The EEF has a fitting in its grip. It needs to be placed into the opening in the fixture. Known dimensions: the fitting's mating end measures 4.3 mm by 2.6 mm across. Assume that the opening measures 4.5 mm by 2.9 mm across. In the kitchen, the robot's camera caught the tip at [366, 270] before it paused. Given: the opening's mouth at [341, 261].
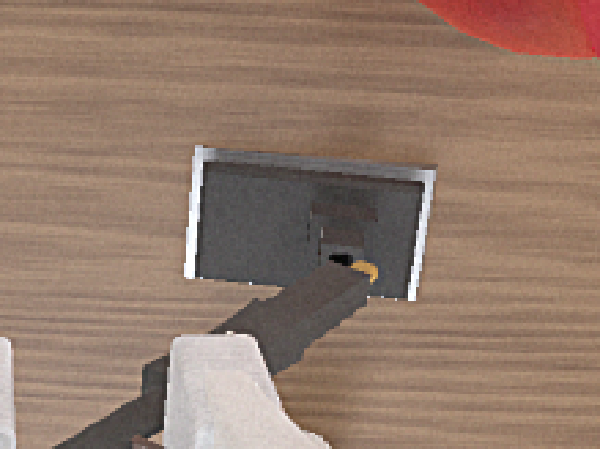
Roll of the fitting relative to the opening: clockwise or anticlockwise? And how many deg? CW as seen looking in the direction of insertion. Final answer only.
0°

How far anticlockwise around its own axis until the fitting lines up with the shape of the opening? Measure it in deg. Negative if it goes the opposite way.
0

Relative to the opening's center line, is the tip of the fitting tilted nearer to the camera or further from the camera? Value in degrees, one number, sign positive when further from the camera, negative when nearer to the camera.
6

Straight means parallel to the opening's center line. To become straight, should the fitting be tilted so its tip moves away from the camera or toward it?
It should be tilted so its tip moves toward the camera.

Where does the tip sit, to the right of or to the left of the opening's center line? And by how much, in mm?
right, 3.9 mm

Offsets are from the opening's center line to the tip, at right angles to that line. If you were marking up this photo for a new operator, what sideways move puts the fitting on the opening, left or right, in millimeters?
Left, 3.9 mm

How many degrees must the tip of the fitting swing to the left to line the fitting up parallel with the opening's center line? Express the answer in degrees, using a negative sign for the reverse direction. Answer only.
28

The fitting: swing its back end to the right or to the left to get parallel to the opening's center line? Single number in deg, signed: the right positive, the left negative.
28

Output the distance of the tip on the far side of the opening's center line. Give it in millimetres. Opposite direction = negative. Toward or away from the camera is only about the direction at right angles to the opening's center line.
-4.2

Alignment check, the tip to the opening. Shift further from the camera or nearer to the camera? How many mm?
further, 4.2 mm
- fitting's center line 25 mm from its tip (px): [281, 326]
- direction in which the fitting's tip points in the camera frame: [0.64, -0.23, 0.73]
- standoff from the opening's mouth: 12.8 mm
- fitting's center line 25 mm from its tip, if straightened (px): [370, 348]
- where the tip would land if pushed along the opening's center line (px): [364, 236]
